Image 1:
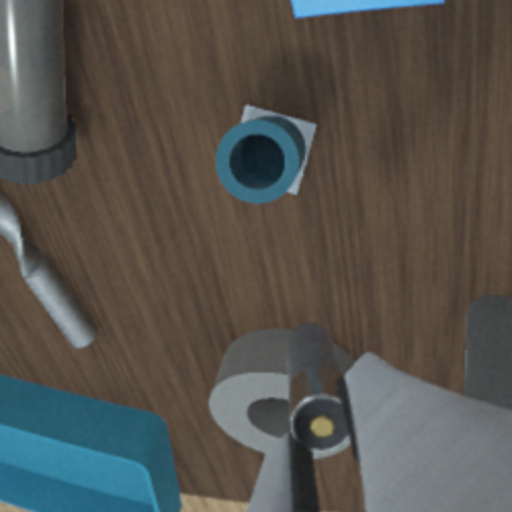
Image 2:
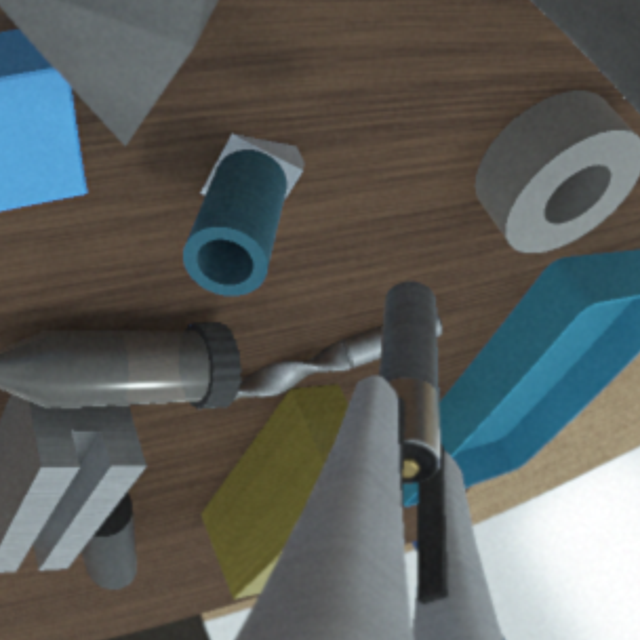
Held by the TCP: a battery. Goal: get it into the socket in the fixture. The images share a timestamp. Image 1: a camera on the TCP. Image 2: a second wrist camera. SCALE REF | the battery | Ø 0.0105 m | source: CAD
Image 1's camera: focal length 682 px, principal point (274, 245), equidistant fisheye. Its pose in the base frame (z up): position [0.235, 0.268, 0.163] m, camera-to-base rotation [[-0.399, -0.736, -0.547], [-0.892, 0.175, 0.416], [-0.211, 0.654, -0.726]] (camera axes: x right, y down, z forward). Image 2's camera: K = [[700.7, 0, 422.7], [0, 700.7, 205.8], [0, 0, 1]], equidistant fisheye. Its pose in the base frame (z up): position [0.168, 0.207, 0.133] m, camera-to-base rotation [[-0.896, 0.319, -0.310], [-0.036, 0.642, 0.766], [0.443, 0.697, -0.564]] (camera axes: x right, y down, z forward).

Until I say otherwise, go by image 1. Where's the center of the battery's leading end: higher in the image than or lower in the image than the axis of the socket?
Lower
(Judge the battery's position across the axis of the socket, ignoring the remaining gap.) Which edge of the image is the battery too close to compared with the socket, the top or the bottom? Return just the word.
bottom
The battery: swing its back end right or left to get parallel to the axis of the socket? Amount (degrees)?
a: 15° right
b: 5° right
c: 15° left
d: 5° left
d
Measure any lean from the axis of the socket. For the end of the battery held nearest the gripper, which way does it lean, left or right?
right
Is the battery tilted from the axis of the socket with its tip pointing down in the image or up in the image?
Down
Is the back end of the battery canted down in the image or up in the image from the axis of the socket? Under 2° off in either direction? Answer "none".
Up
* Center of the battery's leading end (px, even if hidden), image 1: (309, 344)
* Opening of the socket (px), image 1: (257, 161)
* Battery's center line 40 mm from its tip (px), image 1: (320, 415)
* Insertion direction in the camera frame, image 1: [0.09, -0.22, 0.97]
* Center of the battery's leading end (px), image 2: (410, 301)
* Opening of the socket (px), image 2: (224, 262)
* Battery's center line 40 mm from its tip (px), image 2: (406, 445)
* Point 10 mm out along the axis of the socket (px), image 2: (216, 291)
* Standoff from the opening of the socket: 14.7 mm
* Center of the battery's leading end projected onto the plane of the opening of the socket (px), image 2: (409, 257)
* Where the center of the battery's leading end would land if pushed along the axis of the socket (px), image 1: (312, 323)
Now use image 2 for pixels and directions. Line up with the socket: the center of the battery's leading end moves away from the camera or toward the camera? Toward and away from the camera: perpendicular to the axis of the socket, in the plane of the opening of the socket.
Away
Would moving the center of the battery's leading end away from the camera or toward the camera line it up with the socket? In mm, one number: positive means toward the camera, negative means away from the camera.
-9.5
